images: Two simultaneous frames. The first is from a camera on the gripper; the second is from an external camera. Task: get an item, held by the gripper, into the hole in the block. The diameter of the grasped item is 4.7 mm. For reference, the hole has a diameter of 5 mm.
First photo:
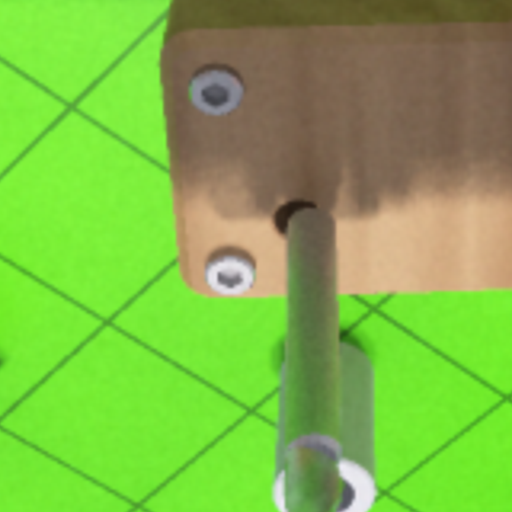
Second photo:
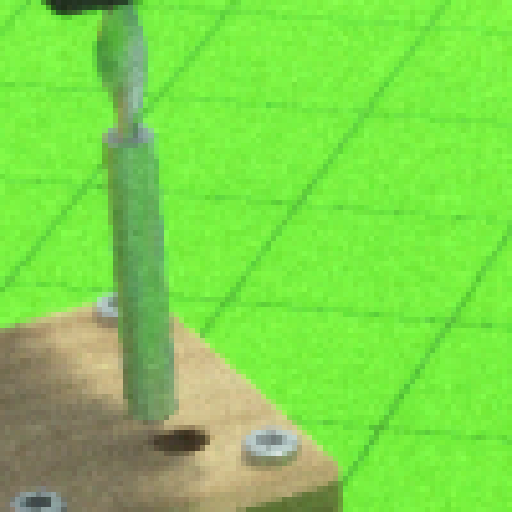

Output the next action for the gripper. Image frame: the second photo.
Shift the item 2.4 mm right and 0.6 mm closer to the camera. Then guide it straight in.
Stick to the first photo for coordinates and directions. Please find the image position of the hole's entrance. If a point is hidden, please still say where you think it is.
x=298, y=221
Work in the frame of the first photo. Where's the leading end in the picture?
x=311, y=223
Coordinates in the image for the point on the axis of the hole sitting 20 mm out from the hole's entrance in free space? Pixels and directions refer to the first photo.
x=289, y=382
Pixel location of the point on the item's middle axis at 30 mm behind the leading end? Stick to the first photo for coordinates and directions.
x=313, y=490
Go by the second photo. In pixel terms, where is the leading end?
x=152, y=414
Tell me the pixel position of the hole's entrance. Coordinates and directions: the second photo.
x=180, y=439
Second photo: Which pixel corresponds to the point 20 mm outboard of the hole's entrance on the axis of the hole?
x=166, y=236
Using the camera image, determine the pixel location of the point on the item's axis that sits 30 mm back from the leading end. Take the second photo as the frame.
x=125, y=101
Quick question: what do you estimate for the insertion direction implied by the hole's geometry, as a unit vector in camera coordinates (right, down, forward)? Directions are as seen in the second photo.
[0.08, 0.89, 0.46]
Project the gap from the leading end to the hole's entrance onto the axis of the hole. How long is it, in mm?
2.4 mm
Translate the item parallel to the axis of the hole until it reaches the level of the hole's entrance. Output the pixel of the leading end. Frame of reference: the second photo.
x=154, y=438
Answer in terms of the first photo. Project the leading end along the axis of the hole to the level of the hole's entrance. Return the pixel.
x=312, y=205
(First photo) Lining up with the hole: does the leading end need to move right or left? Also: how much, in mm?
left, 1.3 mm
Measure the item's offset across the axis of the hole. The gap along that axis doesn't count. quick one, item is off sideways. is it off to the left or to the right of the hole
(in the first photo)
to the right
